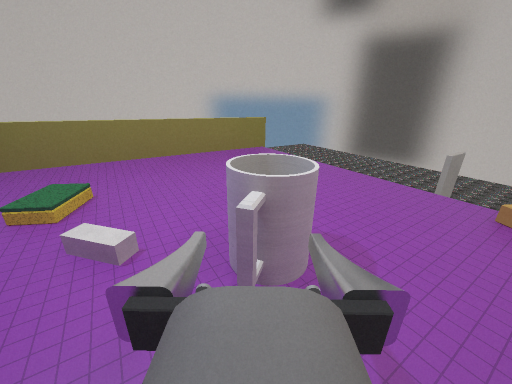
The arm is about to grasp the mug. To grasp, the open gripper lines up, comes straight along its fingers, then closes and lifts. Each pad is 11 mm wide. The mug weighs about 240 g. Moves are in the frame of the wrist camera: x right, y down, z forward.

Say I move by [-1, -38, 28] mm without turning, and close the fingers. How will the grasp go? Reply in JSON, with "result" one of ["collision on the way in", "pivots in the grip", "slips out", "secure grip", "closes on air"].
{"result": "closes on air"}
